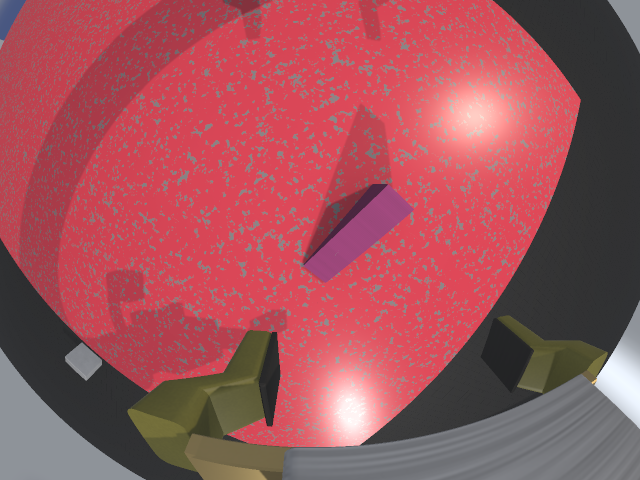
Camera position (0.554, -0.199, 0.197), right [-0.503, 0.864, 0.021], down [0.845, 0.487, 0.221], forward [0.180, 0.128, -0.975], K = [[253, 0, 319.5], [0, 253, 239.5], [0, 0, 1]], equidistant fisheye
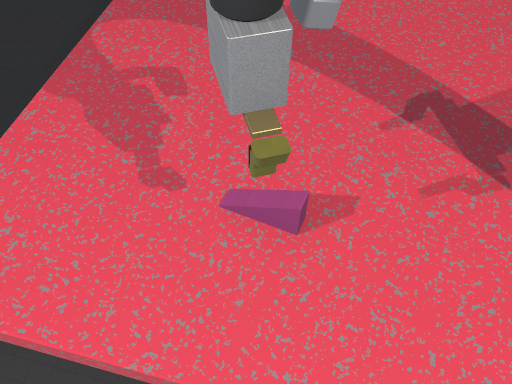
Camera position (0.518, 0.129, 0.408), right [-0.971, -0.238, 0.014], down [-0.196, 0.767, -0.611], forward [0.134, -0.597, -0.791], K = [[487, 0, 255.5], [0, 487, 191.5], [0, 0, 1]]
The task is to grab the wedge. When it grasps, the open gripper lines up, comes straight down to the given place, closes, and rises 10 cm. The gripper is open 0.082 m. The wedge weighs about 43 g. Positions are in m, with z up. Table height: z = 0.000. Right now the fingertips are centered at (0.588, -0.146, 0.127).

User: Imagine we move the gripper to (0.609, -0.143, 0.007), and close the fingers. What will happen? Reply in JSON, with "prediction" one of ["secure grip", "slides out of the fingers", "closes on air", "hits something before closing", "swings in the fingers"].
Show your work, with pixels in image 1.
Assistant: Open fingertips: (289, 279) and (388, 279)
Their height above the table: 0.007 m
Way in: clear.
The fingers overlap it by 0.005 m from their tips.
They meet a corner or a slope.
That's too steep for friction to hold.
Answer: {"prediction": "slides out of the fingers"}

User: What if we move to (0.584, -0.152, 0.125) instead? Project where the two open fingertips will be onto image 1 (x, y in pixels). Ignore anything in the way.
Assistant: (267, 334) and (482, 322)

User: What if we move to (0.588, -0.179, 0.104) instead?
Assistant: (214, 283) and (412, 285)

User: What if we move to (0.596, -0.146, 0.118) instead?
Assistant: (271, 353) and (465, 342)

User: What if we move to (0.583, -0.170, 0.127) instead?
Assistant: (219, 309) and (459, 306)
